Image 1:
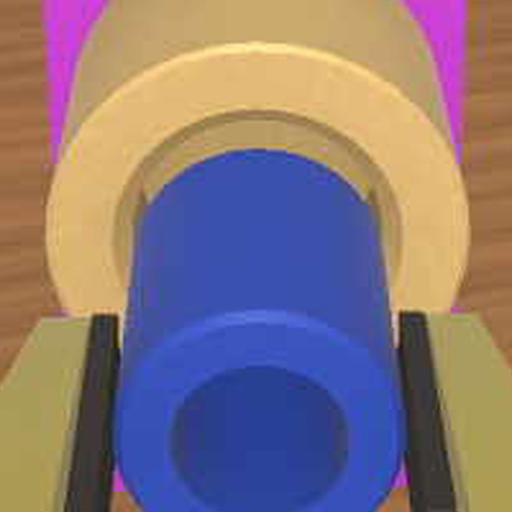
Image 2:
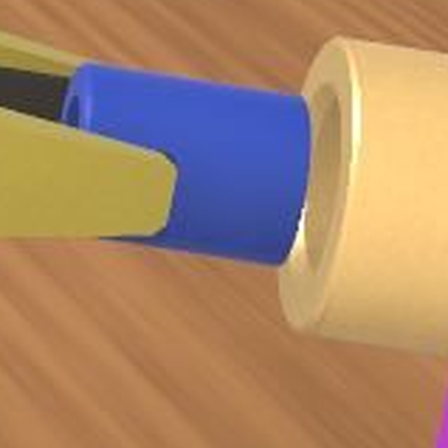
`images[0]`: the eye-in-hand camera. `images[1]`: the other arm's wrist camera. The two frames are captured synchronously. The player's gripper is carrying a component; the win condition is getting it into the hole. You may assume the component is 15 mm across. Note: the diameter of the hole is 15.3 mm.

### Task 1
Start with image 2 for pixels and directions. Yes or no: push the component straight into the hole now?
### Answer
Yes. It's lined up and straight, so push it straight in.
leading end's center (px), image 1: (257, 262)
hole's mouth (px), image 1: (257, 242)
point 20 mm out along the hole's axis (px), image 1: (259, 424)
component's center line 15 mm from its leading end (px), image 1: (259, 397)
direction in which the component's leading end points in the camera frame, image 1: [-0.01, -0.40, 0.92]
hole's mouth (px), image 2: (313, 183)
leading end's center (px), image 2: (288, 181)
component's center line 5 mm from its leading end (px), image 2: (231, 172)
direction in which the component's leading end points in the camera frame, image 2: [0.99, 0.16, -0.01]
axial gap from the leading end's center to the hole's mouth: 2.2 mm
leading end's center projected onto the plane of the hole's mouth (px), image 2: (313, 185)
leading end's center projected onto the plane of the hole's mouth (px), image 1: (257, 245)
